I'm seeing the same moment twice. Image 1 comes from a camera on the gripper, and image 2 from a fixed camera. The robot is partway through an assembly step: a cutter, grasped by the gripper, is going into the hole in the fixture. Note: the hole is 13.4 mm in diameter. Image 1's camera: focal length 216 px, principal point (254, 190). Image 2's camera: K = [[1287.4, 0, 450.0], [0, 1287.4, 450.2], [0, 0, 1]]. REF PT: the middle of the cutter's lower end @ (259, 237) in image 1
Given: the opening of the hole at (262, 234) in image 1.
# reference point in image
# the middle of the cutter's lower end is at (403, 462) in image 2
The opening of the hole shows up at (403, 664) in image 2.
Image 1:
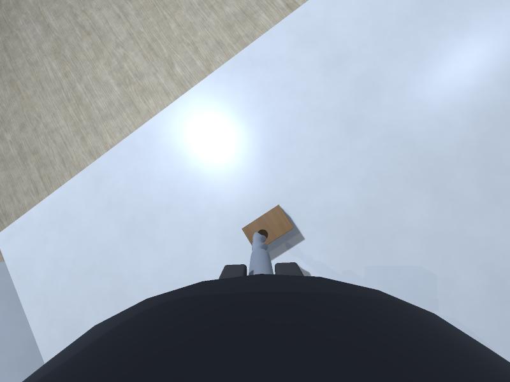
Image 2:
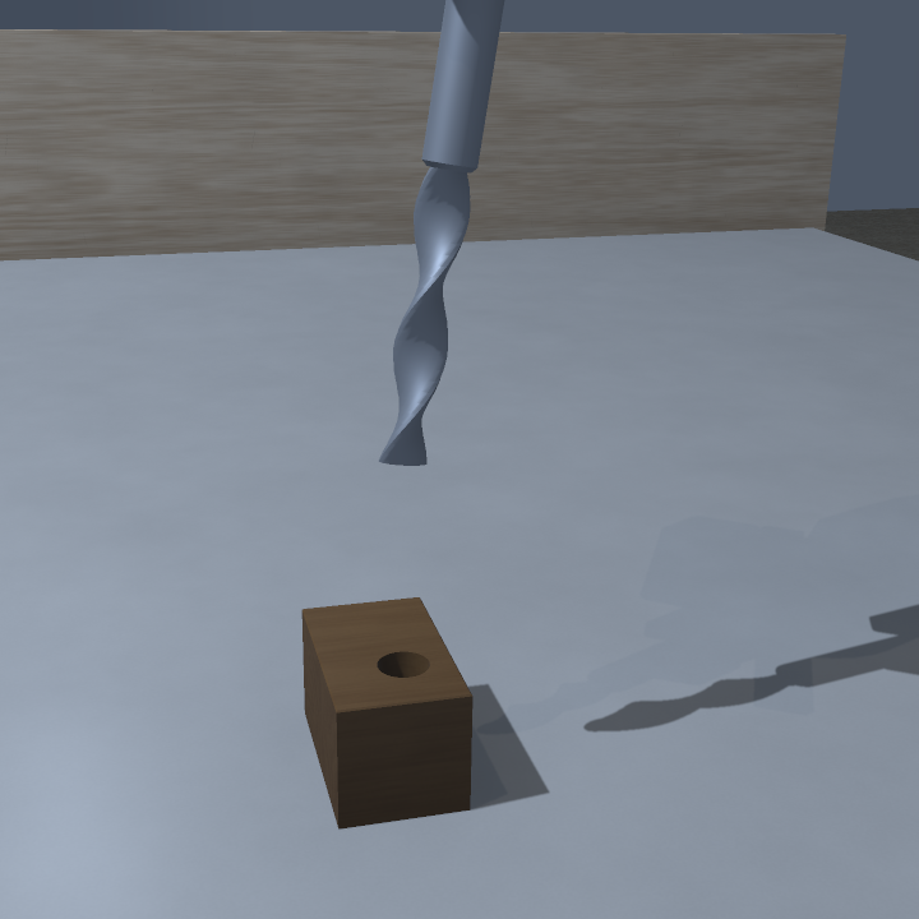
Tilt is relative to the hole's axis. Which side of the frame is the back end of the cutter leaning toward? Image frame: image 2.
Right
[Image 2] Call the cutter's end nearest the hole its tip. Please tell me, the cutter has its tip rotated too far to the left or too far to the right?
Too far to the left.
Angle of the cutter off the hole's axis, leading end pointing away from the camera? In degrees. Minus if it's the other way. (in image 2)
-6
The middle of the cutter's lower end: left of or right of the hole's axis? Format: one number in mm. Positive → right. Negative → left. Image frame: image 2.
0
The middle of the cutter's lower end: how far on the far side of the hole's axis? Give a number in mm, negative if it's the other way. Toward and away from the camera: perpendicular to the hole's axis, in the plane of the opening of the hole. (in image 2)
4
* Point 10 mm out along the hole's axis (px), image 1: (261, 235)
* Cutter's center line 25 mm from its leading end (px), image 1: (259, 242)
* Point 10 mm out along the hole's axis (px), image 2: (403, 628)
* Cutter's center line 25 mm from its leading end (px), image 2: (418, 361)
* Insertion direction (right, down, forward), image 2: [-0.01, 0.94, 0.34]
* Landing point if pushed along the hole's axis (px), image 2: (402, 657)
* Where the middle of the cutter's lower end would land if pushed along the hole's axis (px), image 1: (265, 233)
